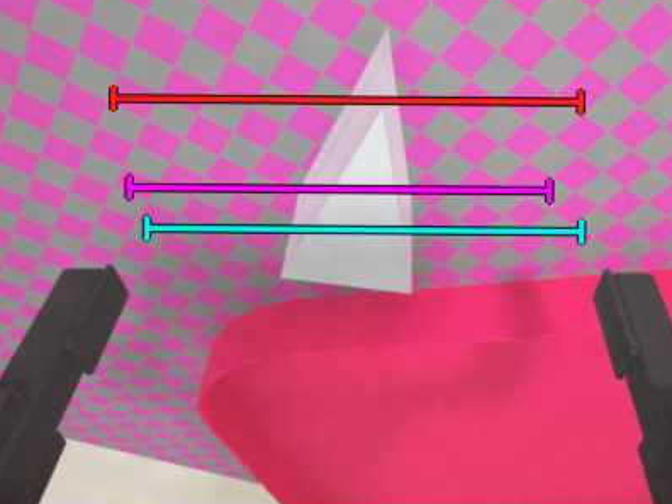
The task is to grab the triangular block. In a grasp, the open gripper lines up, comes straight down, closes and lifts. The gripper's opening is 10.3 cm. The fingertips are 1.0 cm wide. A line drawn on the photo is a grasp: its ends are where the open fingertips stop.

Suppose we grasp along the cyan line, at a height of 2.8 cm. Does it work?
Yes
